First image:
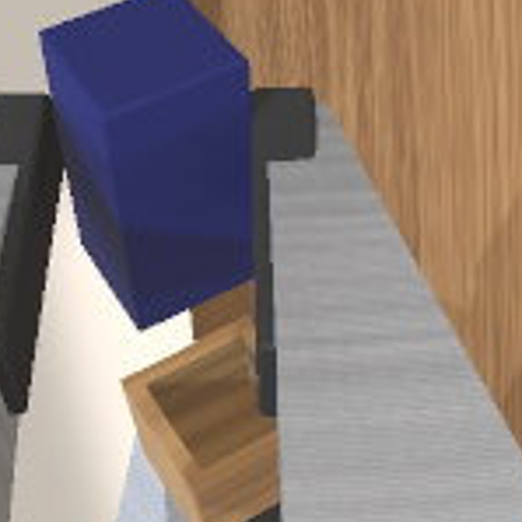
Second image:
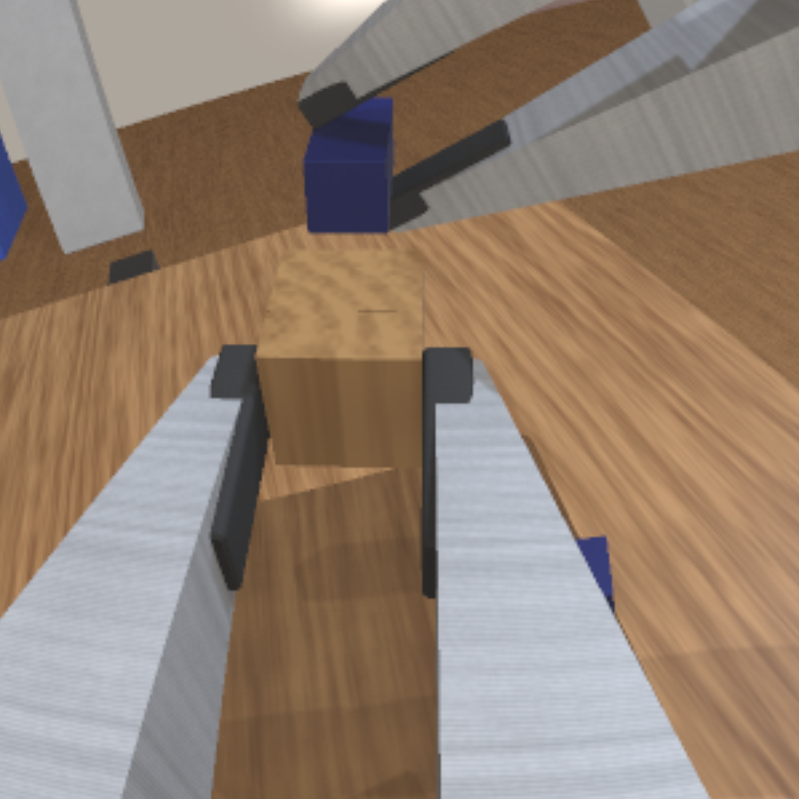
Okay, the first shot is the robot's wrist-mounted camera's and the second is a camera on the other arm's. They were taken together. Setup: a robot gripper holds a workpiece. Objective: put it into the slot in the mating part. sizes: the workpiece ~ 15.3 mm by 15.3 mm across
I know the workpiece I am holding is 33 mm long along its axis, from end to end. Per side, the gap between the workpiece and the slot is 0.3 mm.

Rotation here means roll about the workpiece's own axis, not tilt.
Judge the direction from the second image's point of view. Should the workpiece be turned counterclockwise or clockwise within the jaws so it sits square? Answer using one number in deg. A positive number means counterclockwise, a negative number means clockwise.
30.7
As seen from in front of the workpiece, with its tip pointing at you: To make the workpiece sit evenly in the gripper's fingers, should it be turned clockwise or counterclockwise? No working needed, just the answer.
Counterclockwise
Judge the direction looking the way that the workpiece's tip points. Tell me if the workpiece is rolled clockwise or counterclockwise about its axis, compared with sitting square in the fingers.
Counterclockwise
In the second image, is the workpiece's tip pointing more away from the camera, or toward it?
Toward
